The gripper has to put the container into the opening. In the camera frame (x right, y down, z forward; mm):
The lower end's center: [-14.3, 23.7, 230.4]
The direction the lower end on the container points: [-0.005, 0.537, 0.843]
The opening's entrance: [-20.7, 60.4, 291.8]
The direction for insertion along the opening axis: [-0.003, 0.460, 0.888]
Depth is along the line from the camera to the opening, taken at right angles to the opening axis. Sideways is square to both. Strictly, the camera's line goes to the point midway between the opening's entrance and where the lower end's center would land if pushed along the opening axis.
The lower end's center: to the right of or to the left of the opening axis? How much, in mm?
right, 7 mm
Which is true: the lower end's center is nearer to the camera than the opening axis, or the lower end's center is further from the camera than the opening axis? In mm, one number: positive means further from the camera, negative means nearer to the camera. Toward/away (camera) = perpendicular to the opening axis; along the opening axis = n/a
3
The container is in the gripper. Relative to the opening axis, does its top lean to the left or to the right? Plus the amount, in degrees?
right, 1°
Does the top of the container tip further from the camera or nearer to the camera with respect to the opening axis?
further
